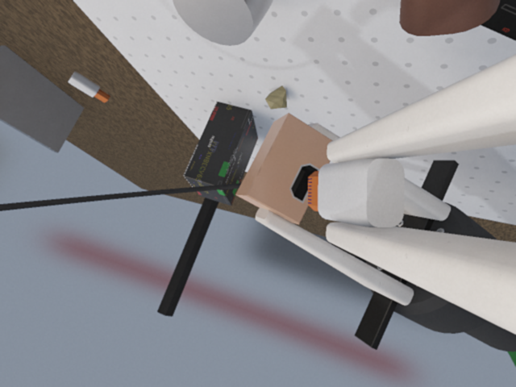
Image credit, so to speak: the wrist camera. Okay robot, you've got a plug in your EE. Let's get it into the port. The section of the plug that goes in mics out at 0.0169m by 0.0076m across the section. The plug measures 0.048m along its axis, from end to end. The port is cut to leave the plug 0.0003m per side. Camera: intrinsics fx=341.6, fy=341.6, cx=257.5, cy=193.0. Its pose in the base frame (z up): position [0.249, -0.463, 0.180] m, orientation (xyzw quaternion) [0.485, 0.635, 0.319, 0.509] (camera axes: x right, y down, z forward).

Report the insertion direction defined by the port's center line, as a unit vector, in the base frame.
[0.92, -0.34, -0.19]
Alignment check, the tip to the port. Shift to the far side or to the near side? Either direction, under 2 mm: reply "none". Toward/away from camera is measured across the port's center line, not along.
far side
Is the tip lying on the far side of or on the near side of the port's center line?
near side
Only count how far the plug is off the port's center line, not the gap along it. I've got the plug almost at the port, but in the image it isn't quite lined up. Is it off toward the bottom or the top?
bottom
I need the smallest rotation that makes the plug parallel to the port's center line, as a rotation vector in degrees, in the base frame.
[0, 0, 0]
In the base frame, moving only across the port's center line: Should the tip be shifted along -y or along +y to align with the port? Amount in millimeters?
+y, 0.7 mm
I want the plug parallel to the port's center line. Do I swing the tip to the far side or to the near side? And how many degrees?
0°
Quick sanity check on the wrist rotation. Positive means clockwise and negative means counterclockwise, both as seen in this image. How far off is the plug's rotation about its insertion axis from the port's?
-28°
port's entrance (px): (303, 181)
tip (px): (315, 191)
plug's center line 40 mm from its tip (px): (369, 192)
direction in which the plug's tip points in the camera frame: [-0.26, -0.02, 0.96]
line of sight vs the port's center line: 23°
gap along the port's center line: 19.5 mm
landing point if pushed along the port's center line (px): (298, 190)
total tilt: 0°
